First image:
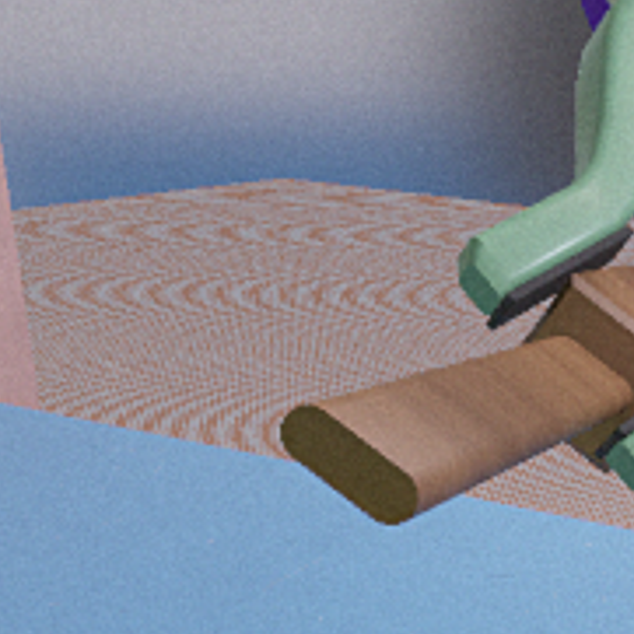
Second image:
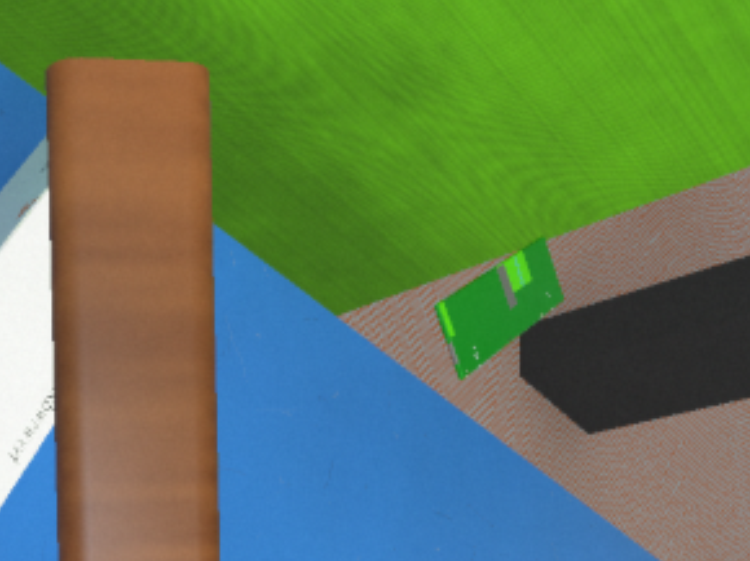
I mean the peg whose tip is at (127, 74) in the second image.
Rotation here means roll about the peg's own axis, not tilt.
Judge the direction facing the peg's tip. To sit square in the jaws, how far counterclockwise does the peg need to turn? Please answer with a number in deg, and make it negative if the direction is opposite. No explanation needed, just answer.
-12.3
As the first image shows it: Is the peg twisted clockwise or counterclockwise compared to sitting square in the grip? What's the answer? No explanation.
Counterclockwise
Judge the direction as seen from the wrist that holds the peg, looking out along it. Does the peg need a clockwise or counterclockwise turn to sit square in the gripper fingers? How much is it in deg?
Counterclockwise, 12.3 degrees
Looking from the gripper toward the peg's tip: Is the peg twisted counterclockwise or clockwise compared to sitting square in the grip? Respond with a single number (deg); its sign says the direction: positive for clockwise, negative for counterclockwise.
12.3
